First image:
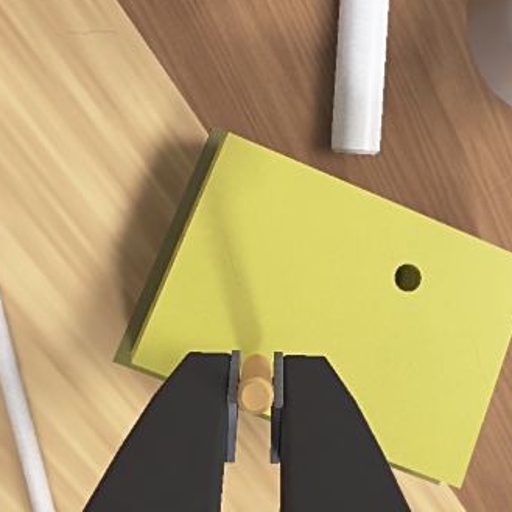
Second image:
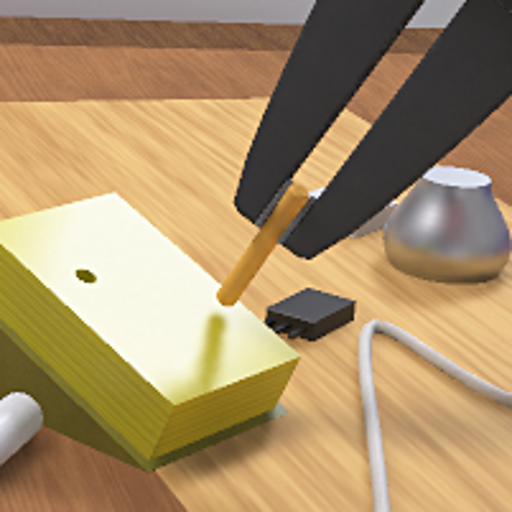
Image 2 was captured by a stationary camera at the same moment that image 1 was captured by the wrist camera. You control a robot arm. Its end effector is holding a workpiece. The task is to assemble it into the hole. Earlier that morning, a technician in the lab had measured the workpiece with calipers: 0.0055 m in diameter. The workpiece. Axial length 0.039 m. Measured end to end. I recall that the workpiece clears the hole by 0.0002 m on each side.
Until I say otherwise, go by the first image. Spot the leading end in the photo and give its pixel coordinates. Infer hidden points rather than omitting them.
(256, 368)
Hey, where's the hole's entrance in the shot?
(407, 277)
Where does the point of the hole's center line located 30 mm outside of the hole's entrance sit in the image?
(460, 282)
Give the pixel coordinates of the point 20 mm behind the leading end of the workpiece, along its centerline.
(256, 381)
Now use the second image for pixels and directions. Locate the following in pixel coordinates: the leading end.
(223, 301)
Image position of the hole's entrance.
(85, 276)
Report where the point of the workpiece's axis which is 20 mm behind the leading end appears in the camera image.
(262, 245)
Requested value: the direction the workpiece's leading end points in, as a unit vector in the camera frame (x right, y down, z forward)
[-0.47, 0.69, 0.55]
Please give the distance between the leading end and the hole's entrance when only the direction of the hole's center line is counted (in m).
0.0024
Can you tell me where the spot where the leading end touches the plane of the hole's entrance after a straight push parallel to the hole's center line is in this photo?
(220, 308)
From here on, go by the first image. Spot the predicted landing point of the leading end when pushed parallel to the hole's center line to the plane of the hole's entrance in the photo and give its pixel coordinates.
(254, 366)
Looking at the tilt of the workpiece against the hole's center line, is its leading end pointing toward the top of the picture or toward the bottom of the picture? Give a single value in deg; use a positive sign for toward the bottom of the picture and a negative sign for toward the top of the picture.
1
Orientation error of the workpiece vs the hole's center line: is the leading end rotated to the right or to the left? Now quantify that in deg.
8° right
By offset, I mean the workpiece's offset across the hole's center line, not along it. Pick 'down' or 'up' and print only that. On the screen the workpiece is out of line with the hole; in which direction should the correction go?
up
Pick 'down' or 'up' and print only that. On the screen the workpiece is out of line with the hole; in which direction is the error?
down
